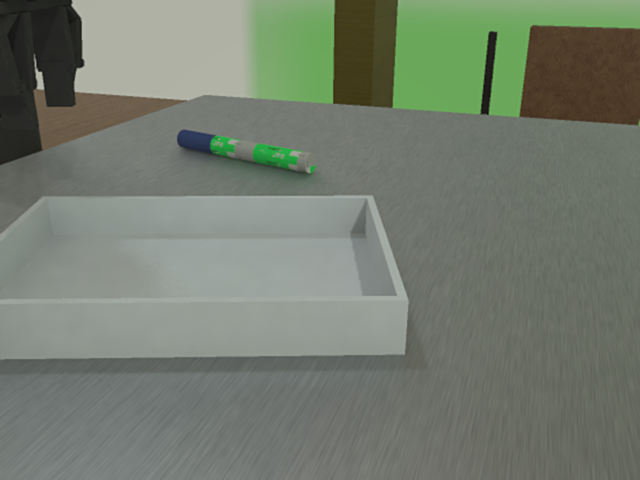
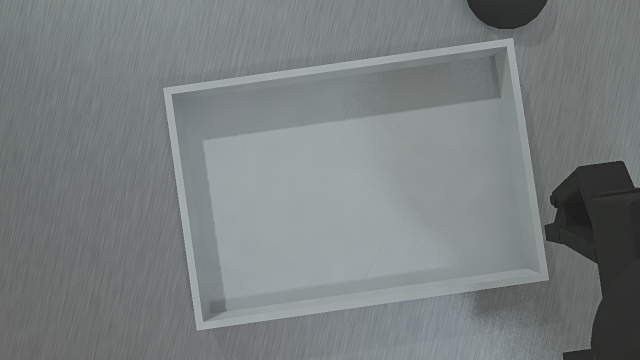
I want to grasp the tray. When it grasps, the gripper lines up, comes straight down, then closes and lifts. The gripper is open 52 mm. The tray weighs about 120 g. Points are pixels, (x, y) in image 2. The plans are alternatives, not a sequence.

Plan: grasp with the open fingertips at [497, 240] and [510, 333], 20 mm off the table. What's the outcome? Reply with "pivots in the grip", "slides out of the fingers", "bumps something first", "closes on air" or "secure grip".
secure grip

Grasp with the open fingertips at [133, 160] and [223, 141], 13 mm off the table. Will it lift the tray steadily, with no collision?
Yes

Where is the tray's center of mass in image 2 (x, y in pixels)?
[353, 184]

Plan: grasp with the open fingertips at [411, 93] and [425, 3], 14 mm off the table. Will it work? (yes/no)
yes

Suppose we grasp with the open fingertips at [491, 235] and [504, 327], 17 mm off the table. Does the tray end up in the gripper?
Yes.

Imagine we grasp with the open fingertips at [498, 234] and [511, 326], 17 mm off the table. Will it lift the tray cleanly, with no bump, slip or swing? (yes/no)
yes
